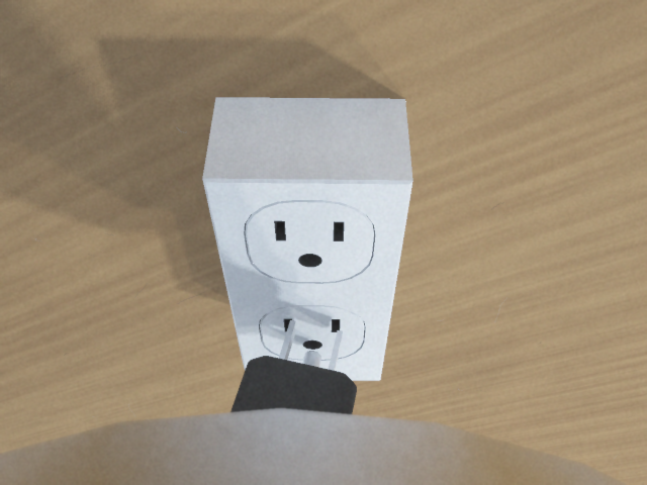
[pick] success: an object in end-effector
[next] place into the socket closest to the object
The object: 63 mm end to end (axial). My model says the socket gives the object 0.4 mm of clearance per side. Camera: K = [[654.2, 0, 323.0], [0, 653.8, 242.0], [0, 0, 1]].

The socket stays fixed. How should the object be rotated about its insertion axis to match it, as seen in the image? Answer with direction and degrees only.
counterclockwise 3 degrees

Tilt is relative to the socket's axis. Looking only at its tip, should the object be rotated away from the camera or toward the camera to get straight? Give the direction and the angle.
Toward the camera, 7°

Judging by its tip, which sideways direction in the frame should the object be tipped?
Left

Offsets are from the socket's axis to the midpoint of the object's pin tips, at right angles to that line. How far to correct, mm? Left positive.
0.8 mm

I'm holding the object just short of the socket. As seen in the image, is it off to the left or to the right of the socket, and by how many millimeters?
To the right, 0.8 mm

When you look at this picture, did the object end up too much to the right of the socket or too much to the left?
right
